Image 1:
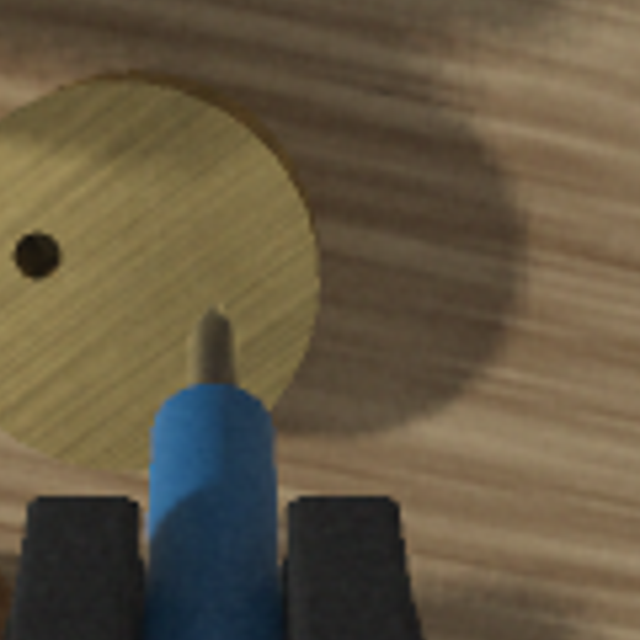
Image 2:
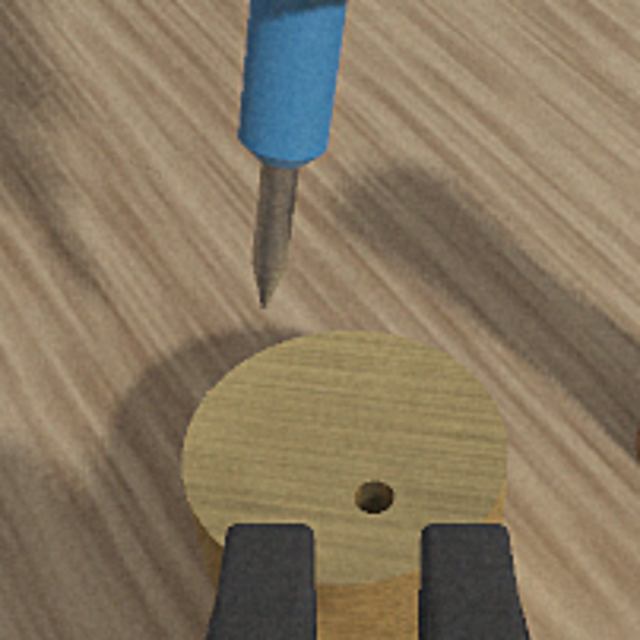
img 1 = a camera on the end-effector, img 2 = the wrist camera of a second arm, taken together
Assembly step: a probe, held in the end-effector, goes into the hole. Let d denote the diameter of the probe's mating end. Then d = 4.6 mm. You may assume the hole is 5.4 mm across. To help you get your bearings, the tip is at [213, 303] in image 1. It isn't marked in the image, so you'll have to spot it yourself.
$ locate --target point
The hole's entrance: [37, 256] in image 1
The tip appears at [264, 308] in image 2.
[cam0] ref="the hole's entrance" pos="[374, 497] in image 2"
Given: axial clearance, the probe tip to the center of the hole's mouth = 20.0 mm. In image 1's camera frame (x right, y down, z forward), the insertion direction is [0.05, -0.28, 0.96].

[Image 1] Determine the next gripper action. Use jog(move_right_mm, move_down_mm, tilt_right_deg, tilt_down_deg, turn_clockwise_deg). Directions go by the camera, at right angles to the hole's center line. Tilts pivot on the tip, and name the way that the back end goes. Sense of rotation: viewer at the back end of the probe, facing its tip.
jog(-20.8, -1.0, -3, -18, 0)
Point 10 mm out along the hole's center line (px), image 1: [22, 273]
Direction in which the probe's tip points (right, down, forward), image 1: [0.00, -0.56, 0.83]
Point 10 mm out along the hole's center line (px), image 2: [371, 450]
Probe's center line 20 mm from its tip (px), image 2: [280, 164]
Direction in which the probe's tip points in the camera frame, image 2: [-0.15, 0.78, 0.61]
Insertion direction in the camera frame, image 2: [0.04, 0.61, 0.79]
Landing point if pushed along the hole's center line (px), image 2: [279, 408]
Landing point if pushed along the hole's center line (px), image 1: [223, 266]
